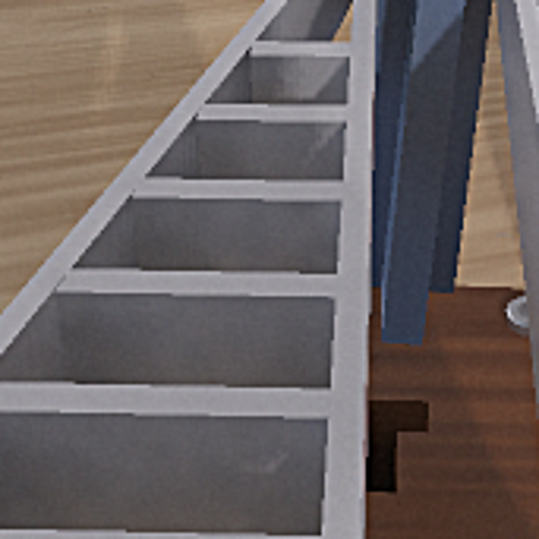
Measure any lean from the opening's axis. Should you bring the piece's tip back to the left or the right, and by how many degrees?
The right, 4°
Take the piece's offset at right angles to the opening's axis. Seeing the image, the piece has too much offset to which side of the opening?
The right
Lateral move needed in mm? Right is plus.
-2.5 mm
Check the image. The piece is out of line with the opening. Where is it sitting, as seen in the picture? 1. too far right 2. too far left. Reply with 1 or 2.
1
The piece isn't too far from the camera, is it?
Yes, it is.
